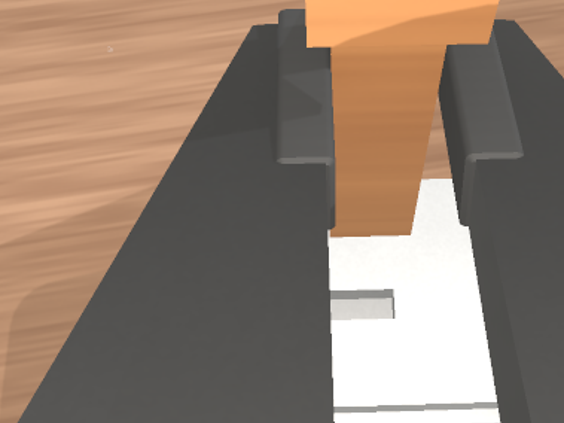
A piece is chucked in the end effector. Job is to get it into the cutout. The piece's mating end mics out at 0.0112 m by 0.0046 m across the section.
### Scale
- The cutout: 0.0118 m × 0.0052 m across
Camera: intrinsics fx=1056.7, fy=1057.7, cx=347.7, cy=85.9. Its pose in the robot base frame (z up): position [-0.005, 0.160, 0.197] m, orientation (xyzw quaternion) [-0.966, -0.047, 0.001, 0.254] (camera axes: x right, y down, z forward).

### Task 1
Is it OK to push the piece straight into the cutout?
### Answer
Yes. It's lined up and straight, so guide it straight in.
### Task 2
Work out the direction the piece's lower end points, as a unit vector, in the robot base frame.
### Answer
[0.00, 0.00, -1.00]
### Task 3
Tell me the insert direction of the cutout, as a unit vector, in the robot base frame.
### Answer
[0.00, 0.00, -1.00]
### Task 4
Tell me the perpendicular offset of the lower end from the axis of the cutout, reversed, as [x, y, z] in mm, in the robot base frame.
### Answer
[-0.1, 0.1, 0.0]
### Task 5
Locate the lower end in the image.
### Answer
(369, 220)
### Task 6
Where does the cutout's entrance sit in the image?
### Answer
(359, 304)
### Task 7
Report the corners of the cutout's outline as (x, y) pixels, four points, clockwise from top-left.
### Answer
(324, 290), (393, 289), (395, 318), (325, 320)
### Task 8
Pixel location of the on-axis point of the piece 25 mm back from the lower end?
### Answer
(376, 140)
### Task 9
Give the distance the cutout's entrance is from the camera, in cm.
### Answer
18.4 cm
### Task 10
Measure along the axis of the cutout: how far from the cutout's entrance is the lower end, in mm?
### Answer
38 mm
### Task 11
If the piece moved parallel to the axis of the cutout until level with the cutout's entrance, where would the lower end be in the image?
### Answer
(360, 305)
